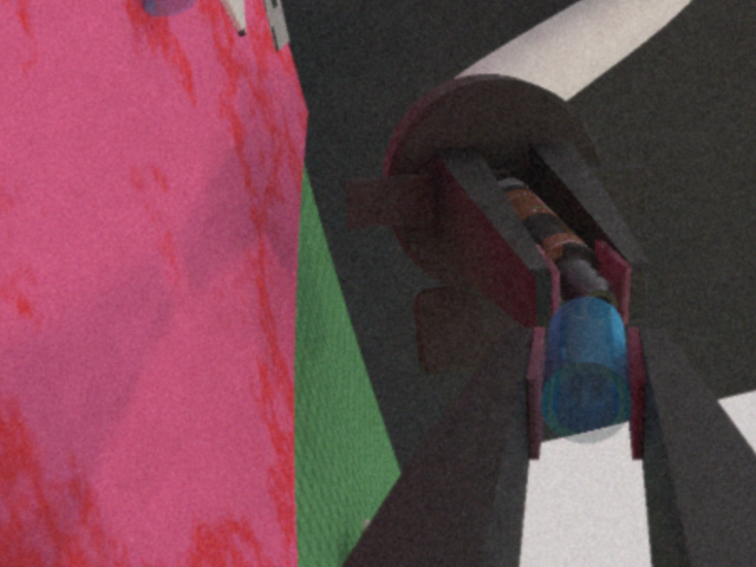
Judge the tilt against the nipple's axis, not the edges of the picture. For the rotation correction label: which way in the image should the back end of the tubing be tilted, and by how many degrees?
Right, 16°

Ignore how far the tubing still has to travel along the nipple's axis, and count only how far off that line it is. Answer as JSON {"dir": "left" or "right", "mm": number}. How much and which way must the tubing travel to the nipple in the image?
{"dir": "right", "mm": 7.2}

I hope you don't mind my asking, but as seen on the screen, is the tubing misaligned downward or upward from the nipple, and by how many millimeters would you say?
Upward, 1.0 mm

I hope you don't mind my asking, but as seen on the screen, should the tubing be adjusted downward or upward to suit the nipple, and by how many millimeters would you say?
Downward, 1.0 mm
